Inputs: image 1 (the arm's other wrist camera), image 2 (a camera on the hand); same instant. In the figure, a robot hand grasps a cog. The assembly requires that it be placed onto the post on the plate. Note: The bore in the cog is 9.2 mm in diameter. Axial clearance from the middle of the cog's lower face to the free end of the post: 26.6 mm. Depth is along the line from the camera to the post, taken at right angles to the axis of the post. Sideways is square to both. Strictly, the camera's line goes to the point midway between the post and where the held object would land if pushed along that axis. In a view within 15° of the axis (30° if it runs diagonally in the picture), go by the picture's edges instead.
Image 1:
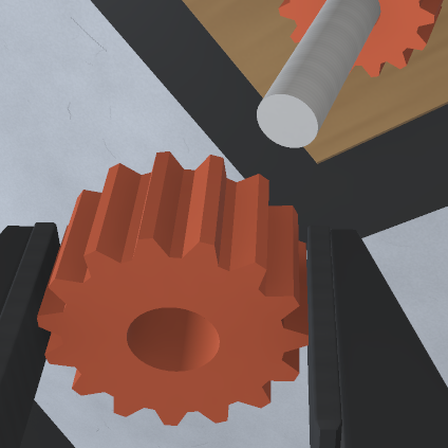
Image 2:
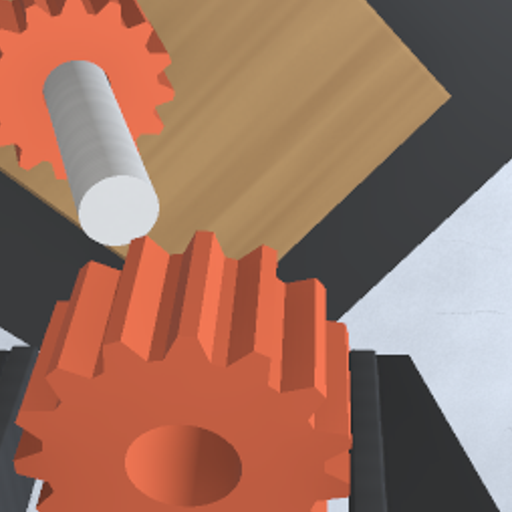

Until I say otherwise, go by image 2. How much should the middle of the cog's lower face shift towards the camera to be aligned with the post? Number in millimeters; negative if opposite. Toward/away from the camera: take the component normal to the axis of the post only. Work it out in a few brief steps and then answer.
Image 2: leading end at [200, 354], post at [119, 211]
Image 1: leading end at [186, 248], post at [287, 121]
Let g be the gap along the axis, d the offset away from image 2's camera, and s the offset to the right in image 2
s ≈ 2.5 mm
In image 2 it looks 14.3 mm out along the axis: 0.51 g + 0.86 d - 0.02 s = 14.3
In image 1 it looks 17.8 mm out along the axis: 0.65 g - 0.61 d + 0.45 s = 17.8
Solving: g = 26.5 mm, d = 0.9 mm
=> 0.9
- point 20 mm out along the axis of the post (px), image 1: [230, 217]
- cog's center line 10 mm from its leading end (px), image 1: [176, 315]
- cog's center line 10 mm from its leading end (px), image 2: [188, 436]
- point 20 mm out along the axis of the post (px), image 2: [155, 315]
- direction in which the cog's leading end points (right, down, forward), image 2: [0.02, -0.55, 0.83]
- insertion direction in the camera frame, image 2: [-0.31, -0.49, 0.82]
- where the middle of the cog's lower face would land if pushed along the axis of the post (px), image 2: [143, 209]
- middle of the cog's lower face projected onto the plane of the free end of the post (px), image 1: [268, 115]
